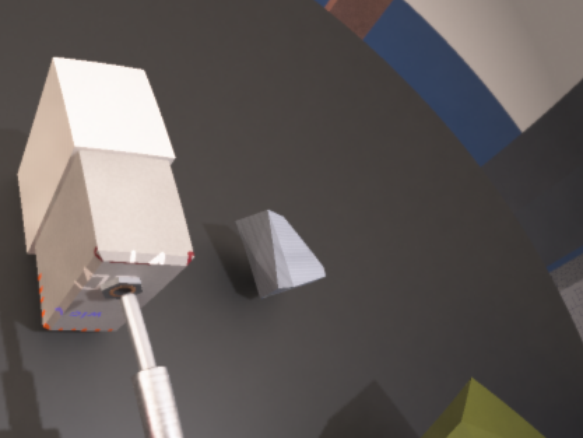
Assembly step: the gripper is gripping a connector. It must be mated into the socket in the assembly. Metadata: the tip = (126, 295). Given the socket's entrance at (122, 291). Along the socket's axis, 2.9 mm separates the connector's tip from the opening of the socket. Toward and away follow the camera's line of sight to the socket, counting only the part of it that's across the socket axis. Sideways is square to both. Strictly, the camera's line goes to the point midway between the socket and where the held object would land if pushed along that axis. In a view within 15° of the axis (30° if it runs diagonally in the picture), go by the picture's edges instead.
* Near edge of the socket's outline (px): (121, 287)
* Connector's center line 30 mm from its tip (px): (162, 427)
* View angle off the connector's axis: 70 degrees

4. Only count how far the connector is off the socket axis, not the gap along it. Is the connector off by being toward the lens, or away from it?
Toward the lens, 4.0 mm.

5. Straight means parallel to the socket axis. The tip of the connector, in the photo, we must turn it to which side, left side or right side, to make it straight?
right

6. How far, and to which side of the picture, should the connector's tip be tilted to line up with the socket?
8° to the right
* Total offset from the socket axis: 4.1 mm
